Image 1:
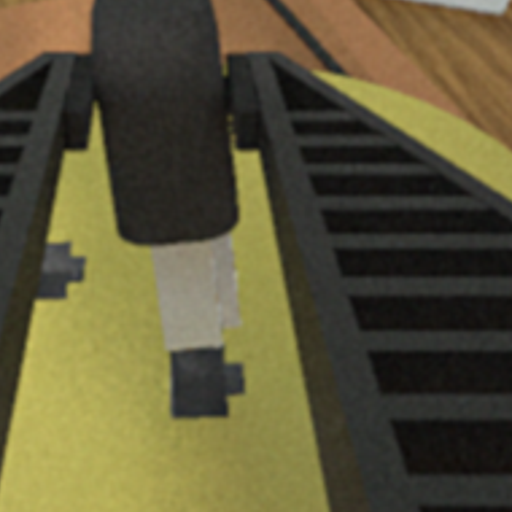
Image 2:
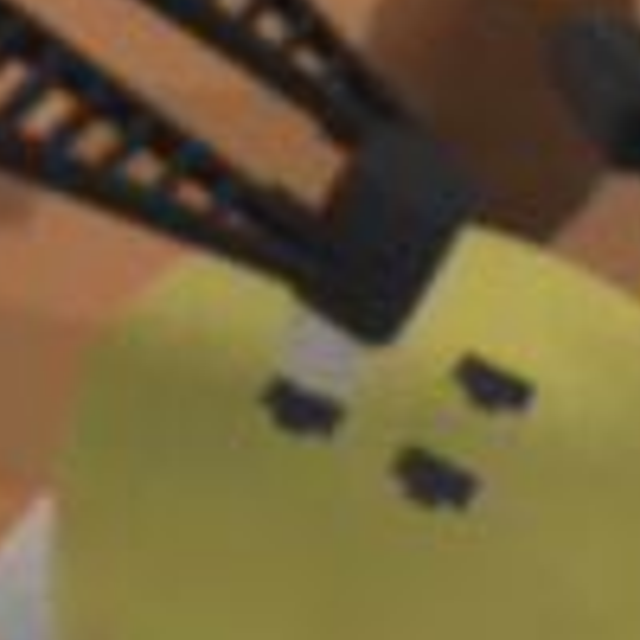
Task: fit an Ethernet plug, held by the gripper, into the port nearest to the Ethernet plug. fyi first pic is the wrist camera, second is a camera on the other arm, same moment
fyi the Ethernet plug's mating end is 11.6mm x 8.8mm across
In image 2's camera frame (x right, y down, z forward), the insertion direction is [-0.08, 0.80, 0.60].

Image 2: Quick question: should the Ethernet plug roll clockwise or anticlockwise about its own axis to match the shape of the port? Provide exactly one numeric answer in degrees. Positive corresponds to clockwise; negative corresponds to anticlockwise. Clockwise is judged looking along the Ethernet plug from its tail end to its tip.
-0.4
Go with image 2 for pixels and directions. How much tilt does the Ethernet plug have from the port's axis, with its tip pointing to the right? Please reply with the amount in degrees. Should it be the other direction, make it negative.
-11.4
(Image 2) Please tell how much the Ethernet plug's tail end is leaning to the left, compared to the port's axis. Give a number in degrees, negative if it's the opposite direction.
-11.4
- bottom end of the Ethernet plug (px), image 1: (194, 321)
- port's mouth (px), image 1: (198, 380)
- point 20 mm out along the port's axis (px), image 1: (191, 254)
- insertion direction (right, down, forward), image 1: [0.06, 0.88, 0.47]
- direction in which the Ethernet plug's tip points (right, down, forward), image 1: [0.13, 0.95, 0.30]
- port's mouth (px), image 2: (302, 405)
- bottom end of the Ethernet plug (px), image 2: (312, 361)
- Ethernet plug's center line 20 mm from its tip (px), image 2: (360, 273)
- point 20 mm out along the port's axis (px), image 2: (322, 313)
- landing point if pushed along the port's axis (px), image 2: (303, 405)
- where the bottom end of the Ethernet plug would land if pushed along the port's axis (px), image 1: (197, 379)
